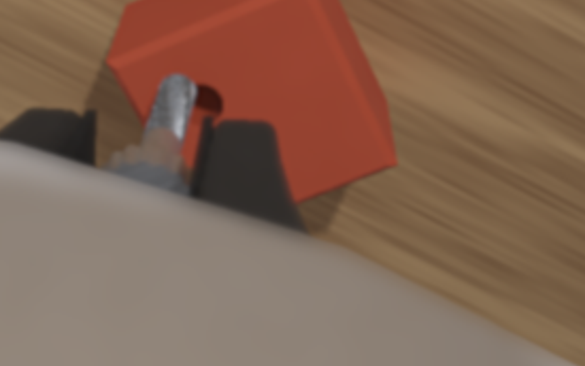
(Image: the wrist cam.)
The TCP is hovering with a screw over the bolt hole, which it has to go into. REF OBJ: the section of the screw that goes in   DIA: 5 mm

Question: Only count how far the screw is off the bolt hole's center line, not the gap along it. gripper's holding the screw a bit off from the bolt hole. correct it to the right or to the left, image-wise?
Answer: to the right
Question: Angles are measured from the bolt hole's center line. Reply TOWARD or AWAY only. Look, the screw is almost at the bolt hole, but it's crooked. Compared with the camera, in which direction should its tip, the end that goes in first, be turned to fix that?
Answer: TOWARD
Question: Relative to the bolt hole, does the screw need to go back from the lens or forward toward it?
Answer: Back from the lens, 2 mm.
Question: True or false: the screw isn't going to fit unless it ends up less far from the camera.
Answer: False
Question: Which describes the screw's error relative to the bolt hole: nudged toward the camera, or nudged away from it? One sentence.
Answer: It's nudged toward the camera.
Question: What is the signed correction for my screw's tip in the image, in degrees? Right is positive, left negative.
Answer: -2°
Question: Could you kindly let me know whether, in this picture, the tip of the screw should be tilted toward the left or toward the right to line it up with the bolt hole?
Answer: The tip should be tilted toward the left.
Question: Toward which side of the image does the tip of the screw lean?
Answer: Right
